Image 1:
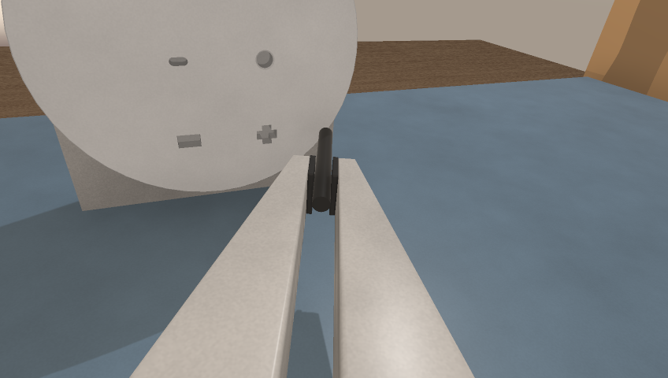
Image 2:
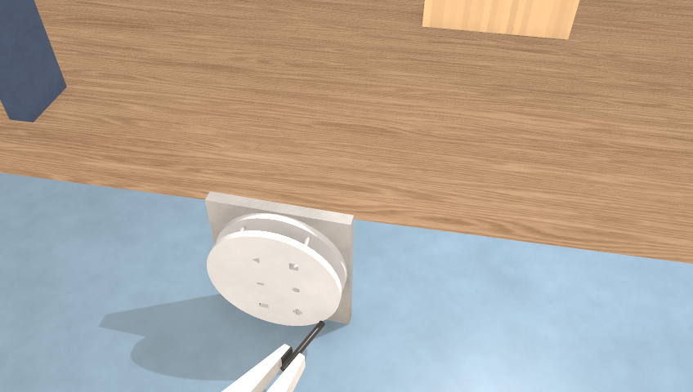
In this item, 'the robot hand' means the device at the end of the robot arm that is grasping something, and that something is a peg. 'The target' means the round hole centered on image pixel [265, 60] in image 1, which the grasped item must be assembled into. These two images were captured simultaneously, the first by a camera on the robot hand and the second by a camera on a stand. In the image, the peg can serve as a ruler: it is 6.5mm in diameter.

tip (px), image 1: [325, 133]
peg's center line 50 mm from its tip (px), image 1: [322, 189]
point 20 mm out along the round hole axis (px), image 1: [276, 73]
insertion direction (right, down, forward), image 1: [-0.36, -0.51, 0.78]
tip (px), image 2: [322, 322]
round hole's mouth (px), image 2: [295, 290]
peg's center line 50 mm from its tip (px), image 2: [290, 361]
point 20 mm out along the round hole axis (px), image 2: [289, 307]
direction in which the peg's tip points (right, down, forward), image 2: [0.56, -0.57, 0.60]
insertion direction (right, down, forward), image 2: [0.22, -0.67, 0.71]
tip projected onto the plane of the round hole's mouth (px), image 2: [324, 316]
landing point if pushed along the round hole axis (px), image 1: [320, 127]
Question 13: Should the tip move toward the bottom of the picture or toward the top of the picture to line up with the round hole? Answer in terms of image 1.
up
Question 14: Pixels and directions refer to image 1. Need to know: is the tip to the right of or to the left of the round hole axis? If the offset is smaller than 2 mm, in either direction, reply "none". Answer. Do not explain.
right
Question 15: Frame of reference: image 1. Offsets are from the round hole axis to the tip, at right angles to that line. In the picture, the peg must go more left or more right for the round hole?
More left
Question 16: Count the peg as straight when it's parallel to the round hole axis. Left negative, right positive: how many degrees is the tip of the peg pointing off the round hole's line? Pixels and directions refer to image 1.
21°
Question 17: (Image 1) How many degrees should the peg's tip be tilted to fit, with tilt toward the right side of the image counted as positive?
-21°
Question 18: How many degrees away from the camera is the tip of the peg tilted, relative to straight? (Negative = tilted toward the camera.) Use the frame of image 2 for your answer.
-5°
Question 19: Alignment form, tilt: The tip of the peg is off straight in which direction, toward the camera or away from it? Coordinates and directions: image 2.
The tip is off straight by 5° toward the camera.
